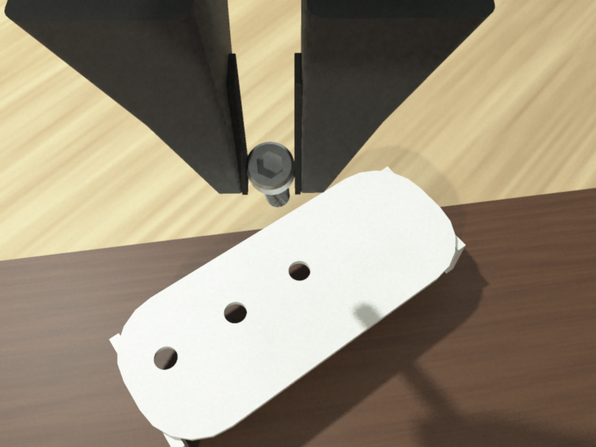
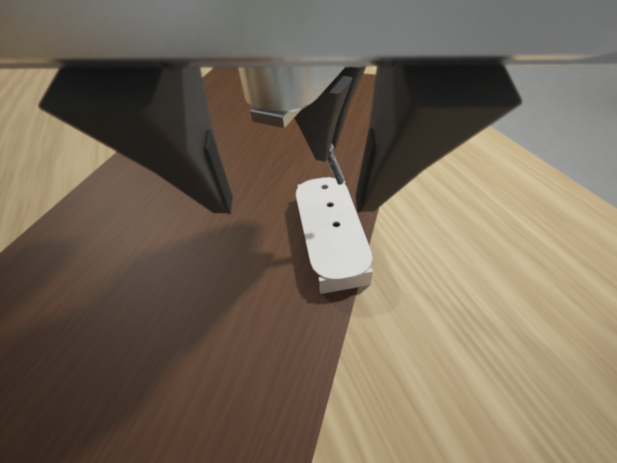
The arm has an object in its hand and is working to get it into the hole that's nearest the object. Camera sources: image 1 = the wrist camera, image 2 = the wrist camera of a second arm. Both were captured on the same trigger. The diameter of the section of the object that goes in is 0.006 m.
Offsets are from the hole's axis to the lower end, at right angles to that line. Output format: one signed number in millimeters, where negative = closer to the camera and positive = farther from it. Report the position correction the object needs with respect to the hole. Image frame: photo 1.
-1.8
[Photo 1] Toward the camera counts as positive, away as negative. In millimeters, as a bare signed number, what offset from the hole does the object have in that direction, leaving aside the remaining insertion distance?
-1.8
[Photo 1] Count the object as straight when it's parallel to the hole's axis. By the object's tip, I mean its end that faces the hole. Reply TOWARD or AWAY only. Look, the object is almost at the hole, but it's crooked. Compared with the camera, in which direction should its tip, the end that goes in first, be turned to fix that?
TOWARD
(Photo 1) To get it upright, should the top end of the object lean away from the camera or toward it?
away
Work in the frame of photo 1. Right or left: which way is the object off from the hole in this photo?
It's off to the left.
